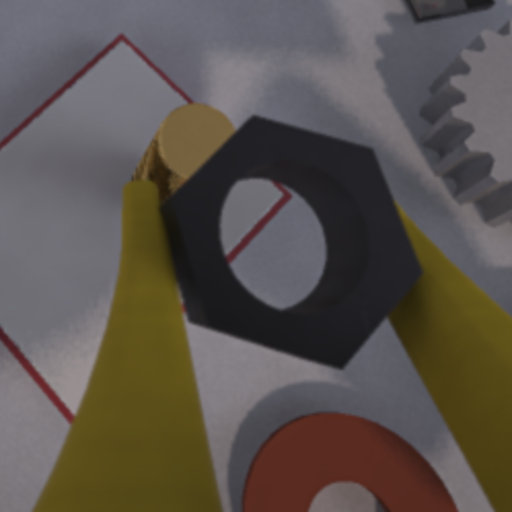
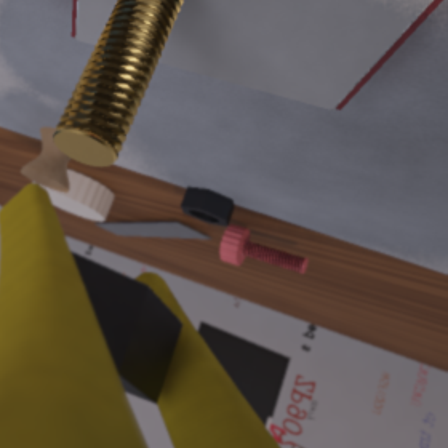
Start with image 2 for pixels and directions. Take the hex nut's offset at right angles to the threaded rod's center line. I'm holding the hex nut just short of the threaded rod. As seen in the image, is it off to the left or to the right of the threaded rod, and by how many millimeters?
To the right, 9.1 mm
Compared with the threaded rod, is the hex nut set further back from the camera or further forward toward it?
Further forward
